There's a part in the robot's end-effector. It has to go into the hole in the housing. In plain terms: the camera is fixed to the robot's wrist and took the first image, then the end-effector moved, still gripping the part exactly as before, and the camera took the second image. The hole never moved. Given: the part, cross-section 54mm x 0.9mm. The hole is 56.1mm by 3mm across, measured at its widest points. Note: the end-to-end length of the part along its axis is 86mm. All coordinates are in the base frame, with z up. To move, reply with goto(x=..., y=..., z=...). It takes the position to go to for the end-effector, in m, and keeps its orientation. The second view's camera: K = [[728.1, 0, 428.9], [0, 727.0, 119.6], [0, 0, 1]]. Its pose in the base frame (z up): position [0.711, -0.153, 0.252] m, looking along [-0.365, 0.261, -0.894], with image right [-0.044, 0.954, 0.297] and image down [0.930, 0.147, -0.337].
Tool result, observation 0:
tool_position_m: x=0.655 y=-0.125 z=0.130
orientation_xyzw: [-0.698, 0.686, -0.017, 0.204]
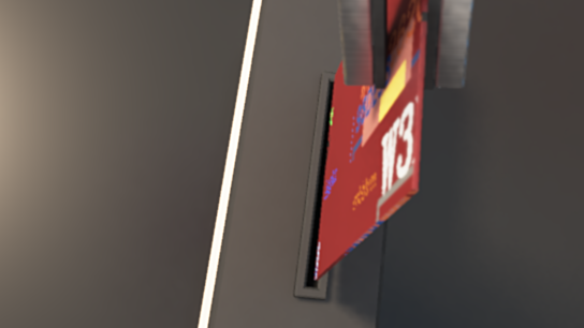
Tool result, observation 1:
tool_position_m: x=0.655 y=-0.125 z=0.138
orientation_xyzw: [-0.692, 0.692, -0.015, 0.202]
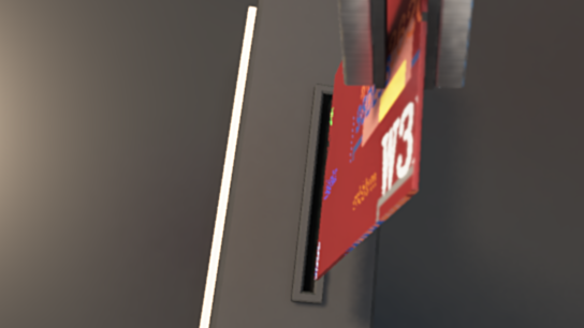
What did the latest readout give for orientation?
[-0.692, 0.692, -0.015, 0.202]
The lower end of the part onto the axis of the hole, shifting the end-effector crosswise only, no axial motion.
goto(x=0.655, y=-0.125, z=0.138)
